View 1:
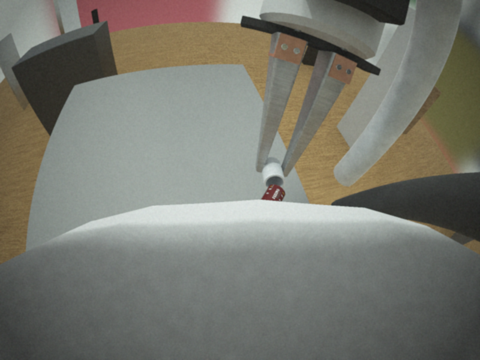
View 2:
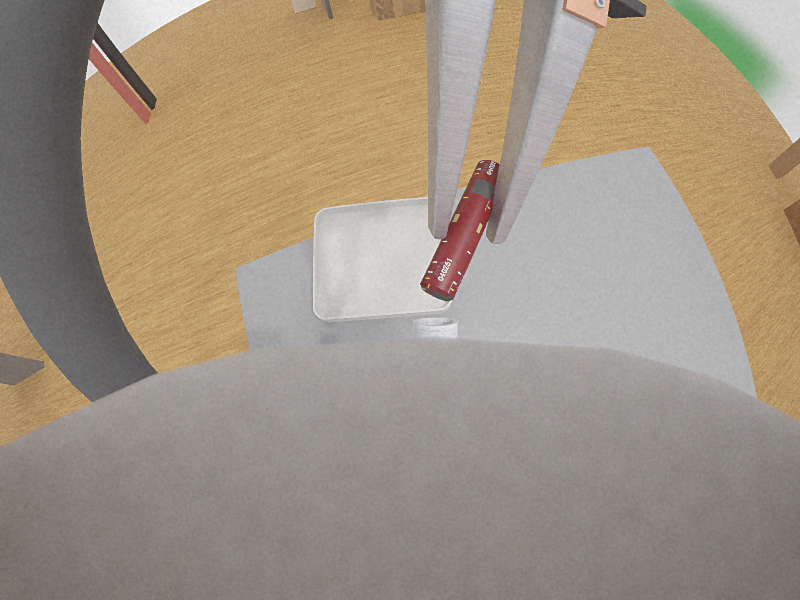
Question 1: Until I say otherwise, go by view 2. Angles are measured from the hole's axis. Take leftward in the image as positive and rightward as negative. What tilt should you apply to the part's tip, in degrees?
-24.9°
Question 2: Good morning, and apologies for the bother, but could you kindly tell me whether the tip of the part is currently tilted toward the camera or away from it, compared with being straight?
Toward
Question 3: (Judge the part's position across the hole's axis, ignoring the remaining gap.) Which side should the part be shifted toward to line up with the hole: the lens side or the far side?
the far side
